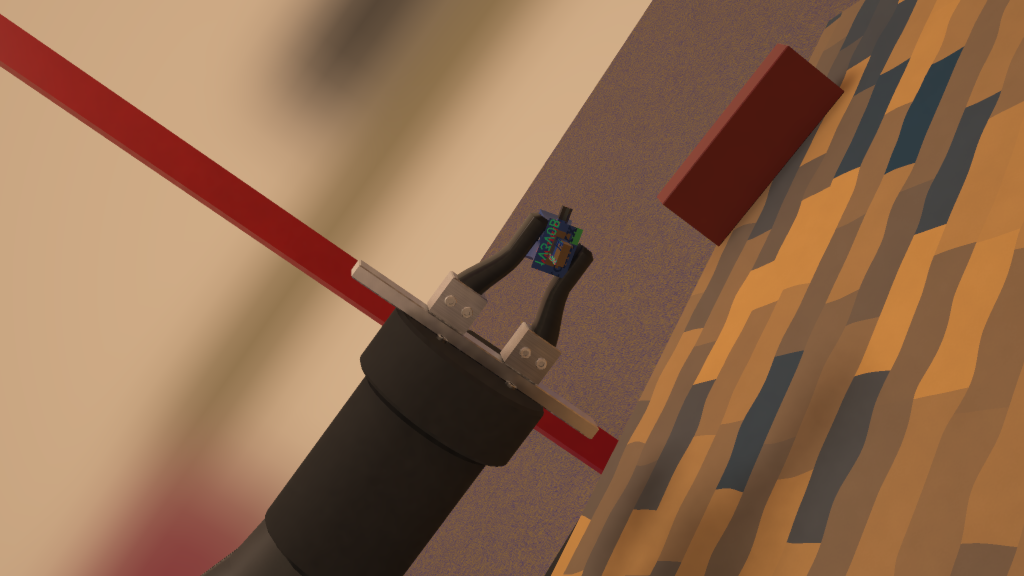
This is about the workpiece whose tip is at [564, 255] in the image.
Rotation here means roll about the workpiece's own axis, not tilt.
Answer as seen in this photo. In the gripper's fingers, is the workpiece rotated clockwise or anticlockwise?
Anticlockwise
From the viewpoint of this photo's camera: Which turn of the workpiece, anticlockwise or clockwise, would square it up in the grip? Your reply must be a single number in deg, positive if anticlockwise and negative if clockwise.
-16
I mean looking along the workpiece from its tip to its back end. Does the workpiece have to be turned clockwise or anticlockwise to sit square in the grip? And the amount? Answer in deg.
Clockwise, 16°
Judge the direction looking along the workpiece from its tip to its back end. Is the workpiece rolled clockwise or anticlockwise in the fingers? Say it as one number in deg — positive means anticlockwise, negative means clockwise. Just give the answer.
16
